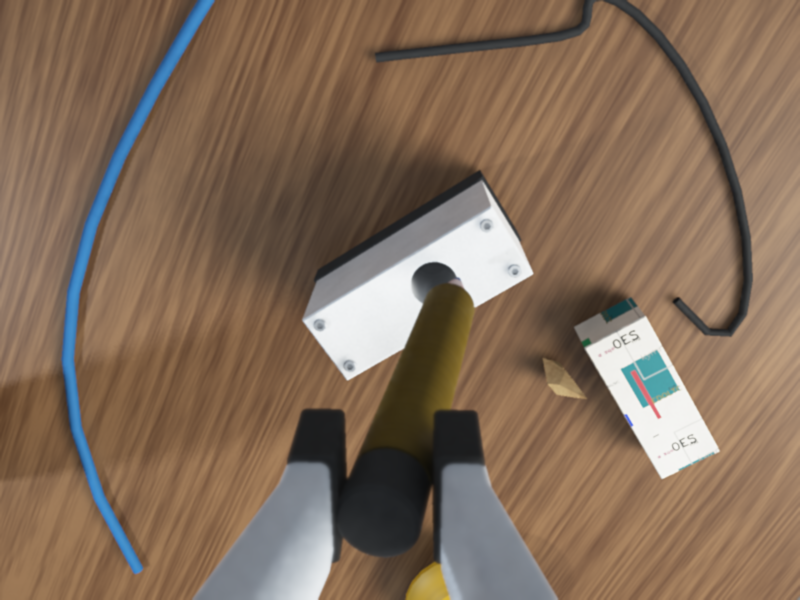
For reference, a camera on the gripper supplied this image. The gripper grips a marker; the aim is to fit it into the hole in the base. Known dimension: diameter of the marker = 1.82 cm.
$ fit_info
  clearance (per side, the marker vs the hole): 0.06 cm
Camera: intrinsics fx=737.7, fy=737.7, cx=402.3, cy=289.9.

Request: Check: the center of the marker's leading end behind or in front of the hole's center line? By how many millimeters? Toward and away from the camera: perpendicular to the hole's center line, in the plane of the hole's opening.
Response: in front, 5 mm
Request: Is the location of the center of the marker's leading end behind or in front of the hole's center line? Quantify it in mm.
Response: in front, 5 mm
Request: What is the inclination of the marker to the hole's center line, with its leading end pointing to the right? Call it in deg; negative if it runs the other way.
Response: 9
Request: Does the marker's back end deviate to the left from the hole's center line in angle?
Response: yes
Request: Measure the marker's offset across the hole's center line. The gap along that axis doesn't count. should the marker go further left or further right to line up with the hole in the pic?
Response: further left
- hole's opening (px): (434, 284)
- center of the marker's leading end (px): (458, 279)
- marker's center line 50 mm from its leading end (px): (441, 330)
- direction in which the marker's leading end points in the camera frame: [0.18, -0.35, 0.92]
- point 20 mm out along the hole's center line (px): (435, 302)
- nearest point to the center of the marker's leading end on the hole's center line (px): (434, 292)
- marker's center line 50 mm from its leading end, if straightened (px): (466, 331)
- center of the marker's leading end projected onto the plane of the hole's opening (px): (457, 271)
